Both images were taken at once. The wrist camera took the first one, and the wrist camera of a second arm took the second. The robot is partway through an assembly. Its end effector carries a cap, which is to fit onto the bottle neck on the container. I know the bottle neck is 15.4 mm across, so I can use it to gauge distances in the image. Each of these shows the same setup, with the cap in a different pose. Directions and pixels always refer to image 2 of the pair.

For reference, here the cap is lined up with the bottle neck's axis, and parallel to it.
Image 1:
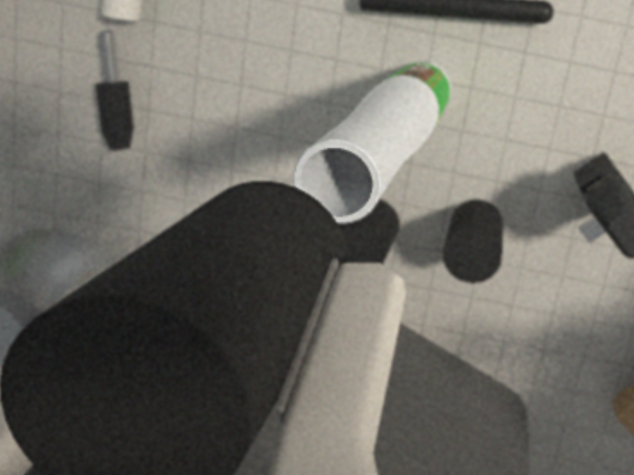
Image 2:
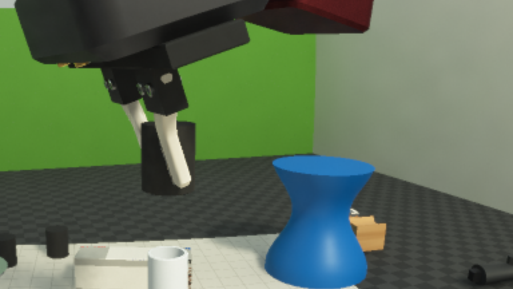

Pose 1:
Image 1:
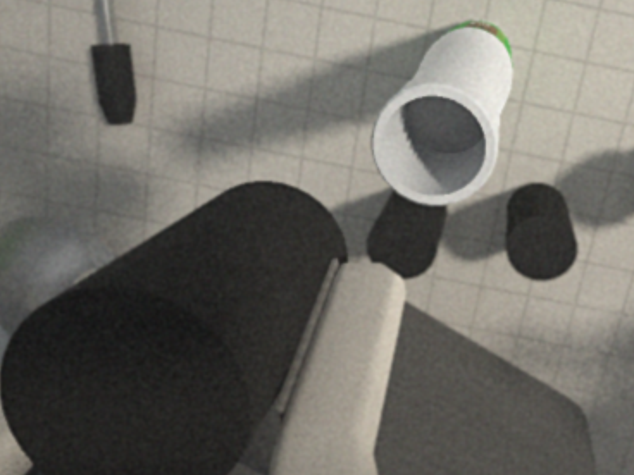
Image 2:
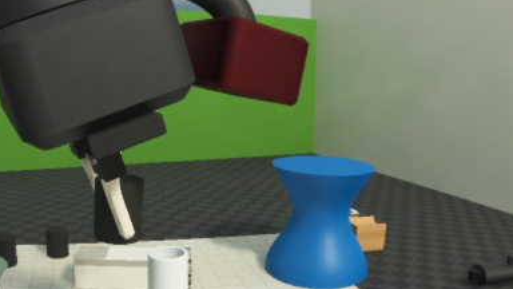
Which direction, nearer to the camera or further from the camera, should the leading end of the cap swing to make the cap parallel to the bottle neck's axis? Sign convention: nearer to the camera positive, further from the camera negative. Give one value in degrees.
-1
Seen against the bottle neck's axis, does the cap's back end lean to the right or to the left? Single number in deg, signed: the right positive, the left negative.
3
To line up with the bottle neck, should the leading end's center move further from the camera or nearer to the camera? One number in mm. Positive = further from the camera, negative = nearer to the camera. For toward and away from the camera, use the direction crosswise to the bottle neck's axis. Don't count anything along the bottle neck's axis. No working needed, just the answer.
-15
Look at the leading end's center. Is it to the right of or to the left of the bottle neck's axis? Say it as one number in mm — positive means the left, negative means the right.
20
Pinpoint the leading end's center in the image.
(117, 237)
